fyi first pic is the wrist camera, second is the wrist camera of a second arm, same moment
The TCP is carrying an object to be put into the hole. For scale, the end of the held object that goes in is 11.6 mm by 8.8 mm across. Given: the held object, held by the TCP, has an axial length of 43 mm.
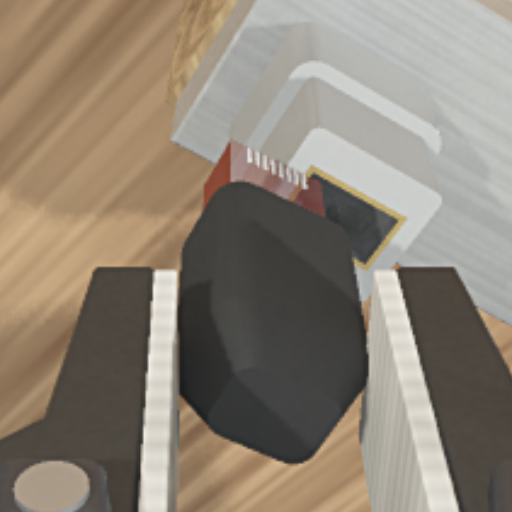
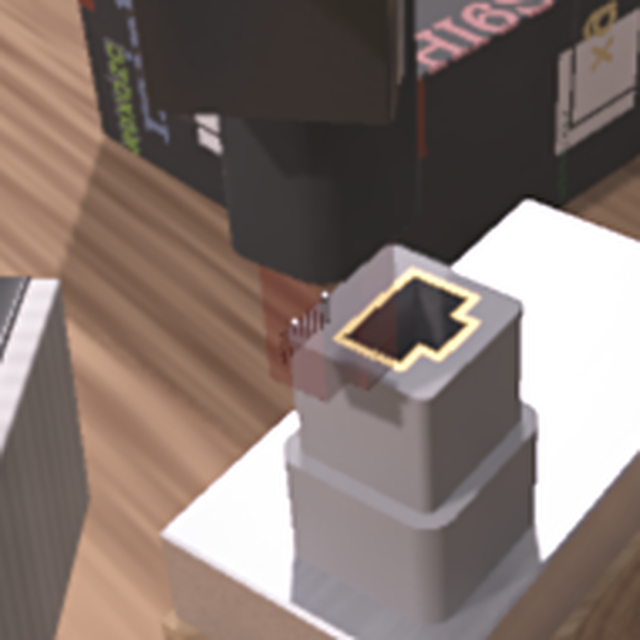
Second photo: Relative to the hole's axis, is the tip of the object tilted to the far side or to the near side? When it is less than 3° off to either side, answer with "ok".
ok
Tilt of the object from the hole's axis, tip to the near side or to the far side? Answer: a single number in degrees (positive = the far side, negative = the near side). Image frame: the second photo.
-1
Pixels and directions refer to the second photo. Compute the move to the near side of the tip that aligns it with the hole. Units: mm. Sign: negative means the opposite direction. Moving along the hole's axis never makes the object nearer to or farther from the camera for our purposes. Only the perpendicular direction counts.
-8.4
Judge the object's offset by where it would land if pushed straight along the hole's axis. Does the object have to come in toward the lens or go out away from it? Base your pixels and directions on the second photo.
out
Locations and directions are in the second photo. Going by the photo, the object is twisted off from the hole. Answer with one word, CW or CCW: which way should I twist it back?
CW
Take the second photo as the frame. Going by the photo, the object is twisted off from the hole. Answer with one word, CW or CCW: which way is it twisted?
CCW
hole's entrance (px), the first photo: [339, 219]
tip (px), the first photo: [262, 182]
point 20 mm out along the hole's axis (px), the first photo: [351, 309]
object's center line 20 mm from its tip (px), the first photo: [266, 273]
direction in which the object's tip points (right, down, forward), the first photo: [0.02, -0.54, 0.84]
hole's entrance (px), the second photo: [407, 318]
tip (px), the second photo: [334, 357]
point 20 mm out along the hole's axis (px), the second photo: [400, 152]
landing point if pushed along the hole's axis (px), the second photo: [336, 378]
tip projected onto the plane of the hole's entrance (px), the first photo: [262, 172]
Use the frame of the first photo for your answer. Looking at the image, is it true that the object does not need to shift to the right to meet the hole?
No
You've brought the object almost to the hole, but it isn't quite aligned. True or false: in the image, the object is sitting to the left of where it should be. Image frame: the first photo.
True
